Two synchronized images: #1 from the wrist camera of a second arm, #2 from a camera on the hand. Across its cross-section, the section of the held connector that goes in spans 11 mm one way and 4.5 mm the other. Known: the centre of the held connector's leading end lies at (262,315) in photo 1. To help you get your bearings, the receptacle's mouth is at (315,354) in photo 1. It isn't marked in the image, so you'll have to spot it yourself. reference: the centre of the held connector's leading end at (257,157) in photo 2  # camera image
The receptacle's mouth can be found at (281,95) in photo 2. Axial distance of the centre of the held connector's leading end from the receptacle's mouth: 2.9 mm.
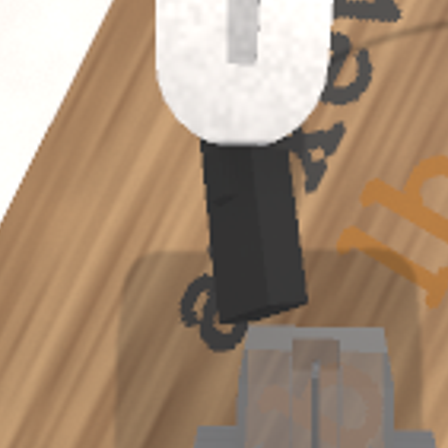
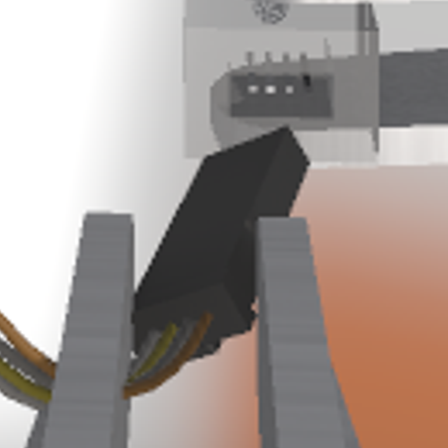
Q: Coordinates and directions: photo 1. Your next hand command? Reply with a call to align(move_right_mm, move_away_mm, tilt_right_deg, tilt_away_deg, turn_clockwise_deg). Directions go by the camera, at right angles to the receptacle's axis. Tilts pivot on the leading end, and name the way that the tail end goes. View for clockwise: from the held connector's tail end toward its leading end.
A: align(5.4, -2.7, 8, -19, 32)
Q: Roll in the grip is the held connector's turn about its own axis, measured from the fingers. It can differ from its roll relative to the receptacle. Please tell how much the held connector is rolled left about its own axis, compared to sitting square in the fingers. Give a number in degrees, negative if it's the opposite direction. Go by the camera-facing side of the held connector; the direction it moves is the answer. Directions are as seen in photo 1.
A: -33
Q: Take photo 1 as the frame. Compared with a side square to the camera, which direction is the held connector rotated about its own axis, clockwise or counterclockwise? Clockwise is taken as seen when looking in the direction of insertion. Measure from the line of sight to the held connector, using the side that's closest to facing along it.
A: counterclockwise
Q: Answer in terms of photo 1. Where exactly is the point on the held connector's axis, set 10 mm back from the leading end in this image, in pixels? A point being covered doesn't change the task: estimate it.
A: (250,212)
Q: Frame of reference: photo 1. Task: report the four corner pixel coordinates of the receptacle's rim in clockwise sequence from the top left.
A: (292,338), (339,339), (341,370), (290,370)
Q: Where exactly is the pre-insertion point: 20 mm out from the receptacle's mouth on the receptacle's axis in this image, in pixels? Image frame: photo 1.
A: (317,144)
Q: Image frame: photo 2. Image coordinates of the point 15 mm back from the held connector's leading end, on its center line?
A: (214,252)
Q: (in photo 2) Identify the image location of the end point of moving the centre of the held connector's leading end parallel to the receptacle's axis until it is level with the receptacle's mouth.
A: (256,144)
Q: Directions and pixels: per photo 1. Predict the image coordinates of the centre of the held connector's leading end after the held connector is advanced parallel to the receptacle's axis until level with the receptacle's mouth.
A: (262,345)
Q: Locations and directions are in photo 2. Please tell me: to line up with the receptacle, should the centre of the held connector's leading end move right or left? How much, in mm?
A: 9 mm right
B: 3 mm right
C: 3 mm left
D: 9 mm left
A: B
